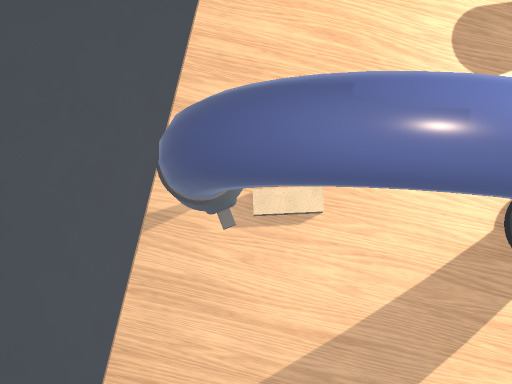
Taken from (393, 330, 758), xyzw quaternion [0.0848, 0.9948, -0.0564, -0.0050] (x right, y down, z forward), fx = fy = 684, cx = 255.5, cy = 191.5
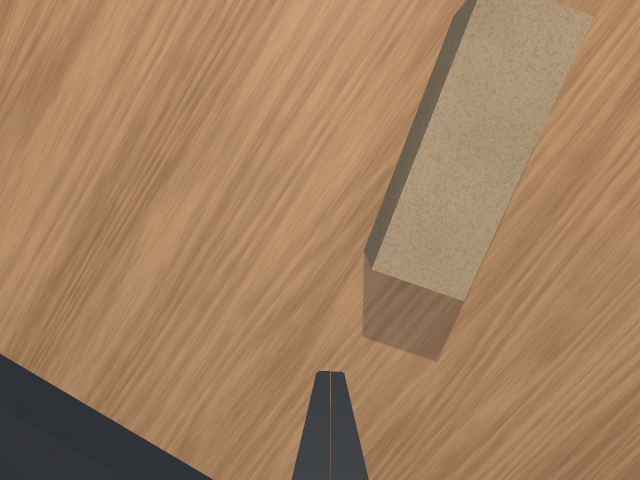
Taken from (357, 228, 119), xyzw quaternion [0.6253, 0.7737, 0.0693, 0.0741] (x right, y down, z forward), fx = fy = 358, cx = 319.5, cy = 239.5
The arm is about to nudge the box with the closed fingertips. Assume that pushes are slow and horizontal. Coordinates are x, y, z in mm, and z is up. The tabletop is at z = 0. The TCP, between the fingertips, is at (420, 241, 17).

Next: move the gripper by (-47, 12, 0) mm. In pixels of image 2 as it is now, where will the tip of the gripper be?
(405, 241)

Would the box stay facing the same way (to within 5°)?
Yes

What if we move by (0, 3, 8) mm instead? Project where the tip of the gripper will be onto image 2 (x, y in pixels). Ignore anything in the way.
(339, 394)

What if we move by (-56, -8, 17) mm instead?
(347, 201)

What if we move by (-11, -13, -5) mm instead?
(299, 328)

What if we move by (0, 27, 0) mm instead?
(414, 392)

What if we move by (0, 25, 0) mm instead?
(408, 392)

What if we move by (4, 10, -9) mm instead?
(355, 376)
